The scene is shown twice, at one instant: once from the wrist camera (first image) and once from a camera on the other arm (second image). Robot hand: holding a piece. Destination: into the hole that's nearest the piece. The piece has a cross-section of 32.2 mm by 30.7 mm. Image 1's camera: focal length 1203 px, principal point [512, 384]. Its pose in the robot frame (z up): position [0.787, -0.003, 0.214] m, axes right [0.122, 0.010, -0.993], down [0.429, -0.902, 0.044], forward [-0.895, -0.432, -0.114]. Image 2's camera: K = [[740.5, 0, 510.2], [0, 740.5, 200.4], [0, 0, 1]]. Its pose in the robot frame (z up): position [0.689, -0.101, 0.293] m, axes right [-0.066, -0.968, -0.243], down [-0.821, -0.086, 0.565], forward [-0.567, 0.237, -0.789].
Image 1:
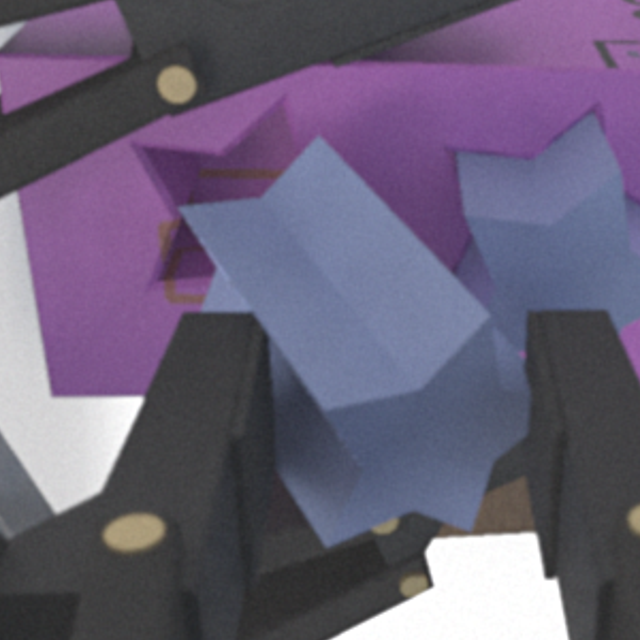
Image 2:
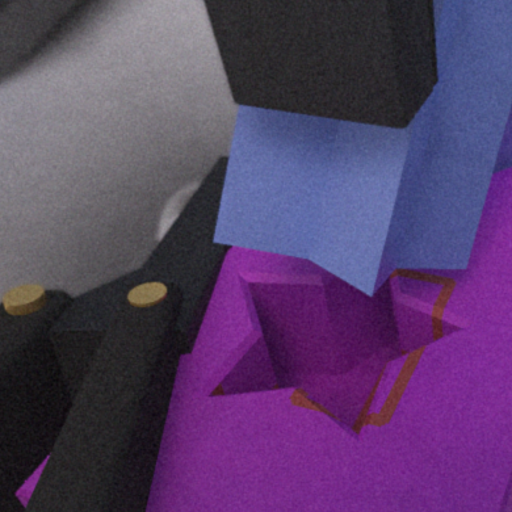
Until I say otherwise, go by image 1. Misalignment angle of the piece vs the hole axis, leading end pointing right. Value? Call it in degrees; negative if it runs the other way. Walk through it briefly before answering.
Leading end at [284, 251]
30 mm back along its center line: [385, 377]
If it were straight, that would be at [263, 359]
The difference has a component of 124.5 px right
At about 8.76 px/mm, that's 124.5 / 8.76 = 14.2 mm
Its back end leans asin(14.2 / 30) = 28° that way, so its leading end points left
Final answer: -28
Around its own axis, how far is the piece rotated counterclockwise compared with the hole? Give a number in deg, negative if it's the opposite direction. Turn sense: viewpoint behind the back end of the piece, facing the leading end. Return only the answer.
1
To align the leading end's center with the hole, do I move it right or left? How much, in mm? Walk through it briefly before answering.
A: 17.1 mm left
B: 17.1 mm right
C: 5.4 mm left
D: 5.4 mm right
Leading end at [284, 251], hole at [250, 219]
Gap along the axis ≈ 10.5 mm
Pushed straight in, it lands at [290, 221]
Its miss has a component of 39.4 px right
Scale that way ≈ 7.26 px/mm
Offset = 39.4 / 7.26 = 5.4 mm
Final answer: C
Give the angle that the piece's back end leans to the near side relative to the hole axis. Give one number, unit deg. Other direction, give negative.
-2
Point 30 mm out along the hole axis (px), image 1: [224, 316]
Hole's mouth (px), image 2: [332, 326]
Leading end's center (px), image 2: [341, 241]
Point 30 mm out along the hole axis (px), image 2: [293, 138]
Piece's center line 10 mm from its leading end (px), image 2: [358, 169]
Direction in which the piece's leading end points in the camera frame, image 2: [-0.27, 0.94, 0.22]
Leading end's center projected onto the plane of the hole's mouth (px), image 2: [351, 298]
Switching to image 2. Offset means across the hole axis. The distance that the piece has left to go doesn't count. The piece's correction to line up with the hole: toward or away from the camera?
Toward
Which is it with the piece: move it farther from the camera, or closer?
Move it closer to the camera, 4.6 mm.
